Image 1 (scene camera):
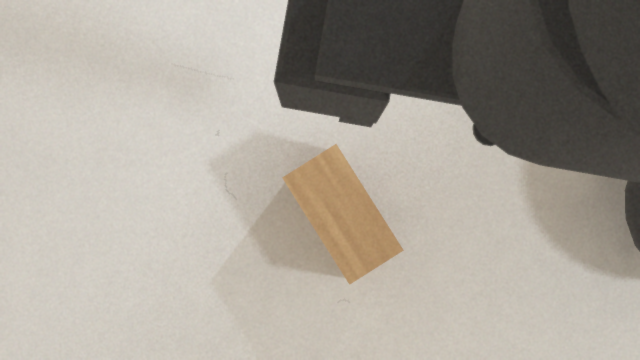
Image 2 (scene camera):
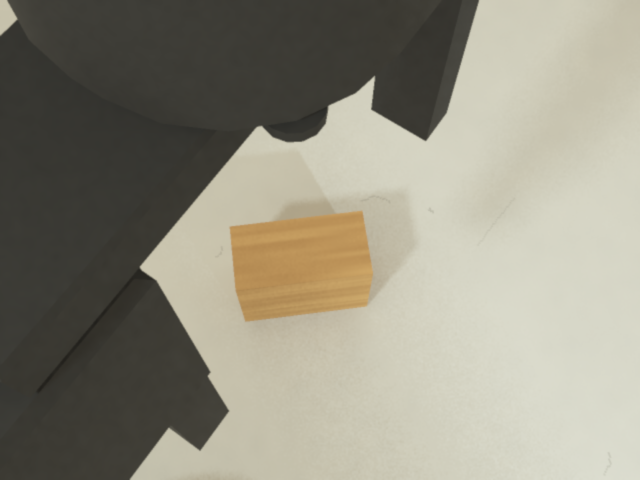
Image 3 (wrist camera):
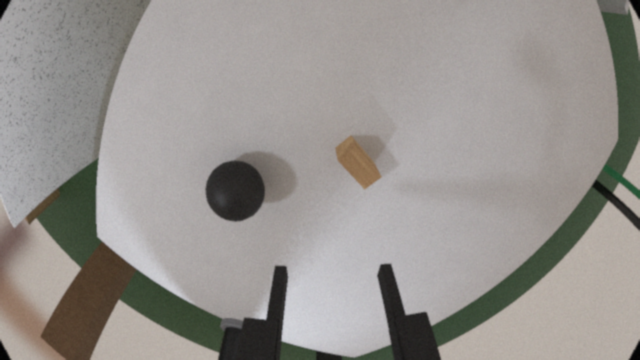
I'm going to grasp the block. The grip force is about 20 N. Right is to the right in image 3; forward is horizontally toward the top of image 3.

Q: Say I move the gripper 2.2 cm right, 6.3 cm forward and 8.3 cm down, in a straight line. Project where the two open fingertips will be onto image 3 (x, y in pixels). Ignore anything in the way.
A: (320, 136) and (391, 137)

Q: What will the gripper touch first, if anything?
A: Nothing

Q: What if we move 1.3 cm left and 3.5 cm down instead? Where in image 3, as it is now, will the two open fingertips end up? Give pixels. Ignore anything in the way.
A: (276, 234) and (354, 234)

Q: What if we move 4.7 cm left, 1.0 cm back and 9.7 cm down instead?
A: (255, 199) and (312, 200)

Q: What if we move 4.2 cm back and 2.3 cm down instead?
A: (295, 277) and (364, 276)

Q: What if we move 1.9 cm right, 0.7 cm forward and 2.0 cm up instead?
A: (315, 288) and (414, 281)

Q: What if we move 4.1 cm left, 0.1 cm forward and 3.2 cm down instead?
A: (241, 235) and (317, 237)

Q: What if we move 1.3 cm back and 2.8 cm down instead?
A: (292, 252) and (368, 251)

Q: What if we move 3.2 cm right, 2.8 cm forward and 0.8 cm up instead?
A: (338, 250) and (436, 243)

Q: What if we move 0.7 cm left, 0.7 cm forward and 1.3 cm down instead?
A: (278, 248) and (365, 248)
